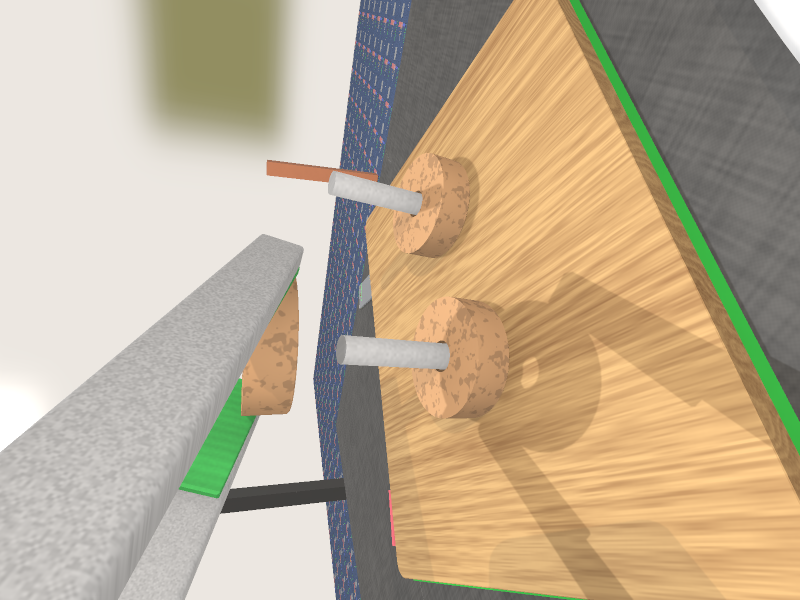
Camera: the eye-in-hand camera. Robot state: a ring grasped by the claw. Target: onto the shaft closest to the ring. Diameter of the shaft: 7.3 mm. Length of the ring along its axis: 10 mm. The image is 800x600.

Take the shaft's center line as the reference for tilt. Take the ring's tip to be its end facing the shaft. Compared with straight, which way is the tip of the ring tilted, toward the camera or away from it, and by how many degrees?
Toward the camera, 7°
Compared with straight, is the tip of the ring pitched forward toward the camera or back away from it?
The tip is pitched forward toward the camera.
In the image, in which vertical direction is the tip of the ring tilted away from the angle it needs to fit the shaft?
Up
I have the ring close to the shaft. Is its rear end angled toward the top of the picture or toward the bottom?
Bottom
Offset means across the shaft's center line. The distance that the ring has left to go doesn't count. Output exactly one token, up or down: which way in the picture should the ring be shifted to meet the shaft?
down
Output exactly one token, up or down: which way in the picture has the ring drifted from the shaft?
up
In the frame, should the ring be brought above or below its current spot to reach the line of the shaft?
Below
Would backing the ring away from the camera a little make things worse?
Yes
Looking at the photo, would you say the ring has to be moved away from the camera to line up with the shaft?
No
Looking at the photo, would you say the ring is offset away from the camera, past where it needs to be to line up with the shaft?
Yes
